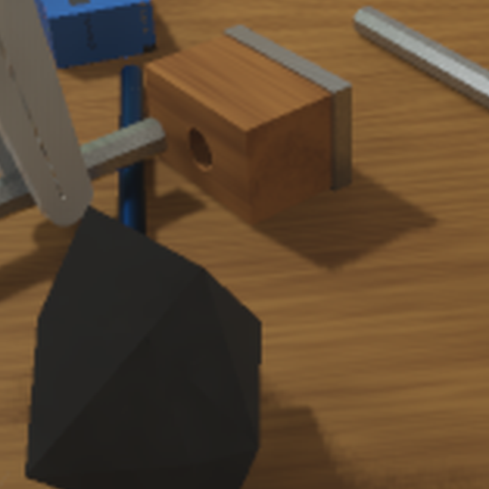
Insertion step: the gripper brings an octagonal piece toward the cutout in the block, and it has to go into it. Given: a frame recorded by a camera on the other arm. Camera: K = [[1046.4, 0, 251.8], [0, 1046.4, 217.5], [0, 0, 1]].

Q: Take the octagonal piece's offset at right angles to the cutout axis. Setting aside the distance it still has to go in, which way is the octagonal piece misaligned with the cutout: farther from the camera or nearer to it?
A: Farther

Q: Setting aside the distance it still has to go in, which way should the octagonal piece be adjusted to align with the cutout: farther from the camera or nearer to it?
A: Nearer

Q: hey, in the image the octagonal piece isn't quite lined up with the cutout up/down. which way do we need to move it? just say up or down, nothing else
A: down

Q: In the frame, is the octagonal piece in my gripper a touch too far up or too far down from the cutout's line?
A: up
